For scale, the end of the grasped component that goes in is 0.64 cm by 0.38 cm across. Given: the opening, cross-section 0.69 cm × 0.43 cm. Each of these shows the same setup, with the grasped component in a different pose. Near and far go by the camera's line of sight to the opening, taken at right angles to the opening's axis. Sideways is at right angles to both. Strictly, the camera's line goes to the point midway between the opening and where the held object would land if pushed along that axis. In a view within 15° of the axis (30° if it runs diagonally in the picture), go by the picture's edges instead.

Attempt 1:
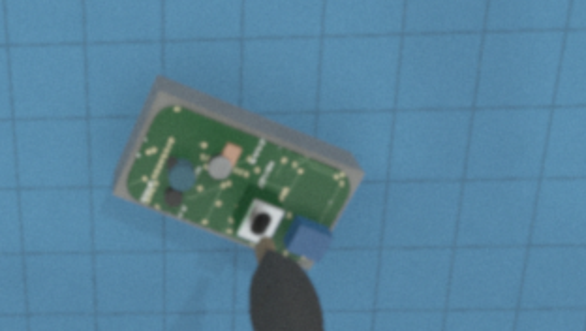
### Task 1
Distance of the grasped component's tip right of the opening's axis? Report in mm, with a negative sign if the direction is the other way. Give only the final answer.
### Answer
-1.2

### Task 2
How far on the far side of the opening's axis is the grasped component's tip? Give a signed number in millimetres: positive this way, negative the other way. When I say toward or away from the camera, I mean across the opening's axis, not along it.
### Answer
1.3

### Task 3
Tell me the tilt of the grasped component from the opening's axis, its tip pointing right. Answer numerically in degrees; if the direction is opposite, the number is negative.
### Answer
0

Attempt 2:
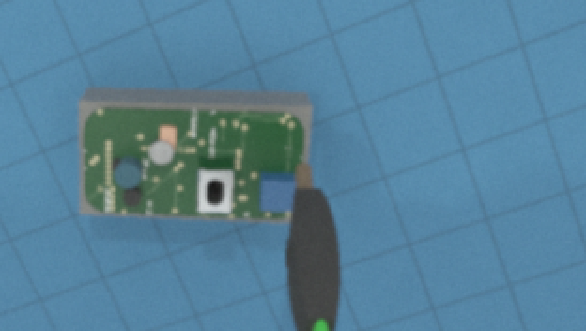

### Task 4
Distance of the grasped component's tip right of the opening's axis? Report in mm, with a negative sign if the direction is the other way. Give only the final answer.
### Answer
22.9

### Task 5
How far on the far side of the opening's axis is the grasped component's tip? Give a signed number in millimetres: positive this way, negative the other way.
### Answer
-5.0

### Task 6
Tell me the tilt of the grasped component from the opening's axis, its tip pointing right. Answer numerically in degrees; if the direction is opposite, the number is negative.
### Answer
3

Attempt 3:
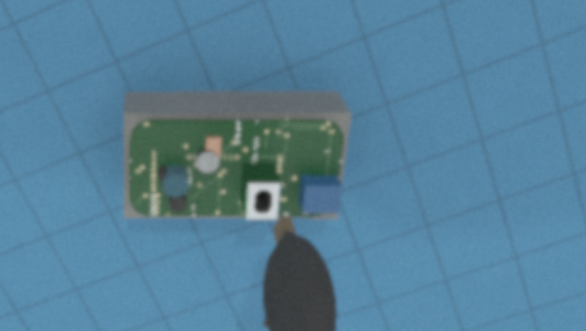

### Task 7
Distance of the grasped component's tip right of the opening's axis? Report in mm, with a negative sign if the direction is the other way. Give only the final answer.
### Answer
3.2

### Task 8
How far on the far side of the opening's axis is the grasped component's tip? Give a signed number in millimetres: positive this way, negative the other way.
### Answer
-0.4

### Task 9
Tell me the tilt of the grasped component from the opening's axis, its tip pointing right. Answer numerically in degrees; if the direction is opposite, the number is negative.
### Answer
3

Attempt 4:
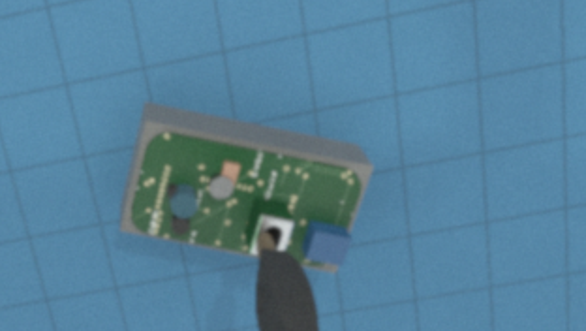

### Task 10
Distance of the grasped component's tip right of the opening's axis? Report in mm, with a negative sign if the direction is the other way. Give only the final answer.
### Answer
-2.5

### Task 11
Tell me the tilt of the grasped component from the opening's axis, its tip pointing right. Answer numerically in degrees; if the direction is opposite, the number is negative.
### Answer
0
